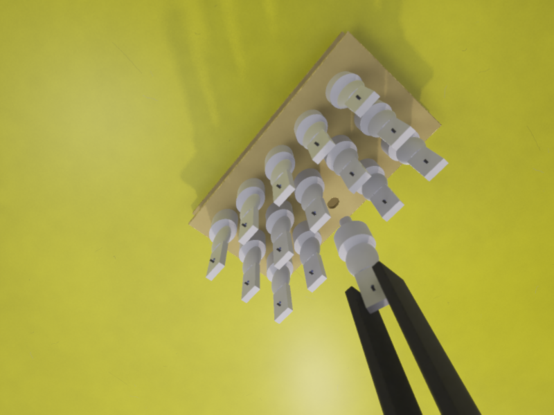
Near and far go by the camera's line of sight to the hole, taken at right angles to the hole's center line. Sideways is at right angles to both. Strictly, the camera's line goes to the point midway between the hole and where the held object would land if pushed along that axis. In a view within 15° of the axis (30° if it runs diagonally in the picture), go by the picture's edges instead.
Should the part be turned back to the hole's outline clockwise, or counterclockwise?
counterclockwise

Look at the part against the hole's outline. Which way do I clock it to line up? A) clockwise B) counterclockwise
B

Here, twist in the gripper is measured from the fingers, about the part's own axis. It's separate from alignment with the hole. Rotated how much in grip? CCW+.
-17°

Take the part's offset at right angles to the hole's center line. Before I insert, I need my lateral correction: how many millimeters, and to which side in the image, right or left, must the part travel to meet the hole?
1.7 mm, left

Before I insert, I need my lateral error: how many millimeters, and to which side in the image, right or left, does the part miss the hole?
1.7 mm, right
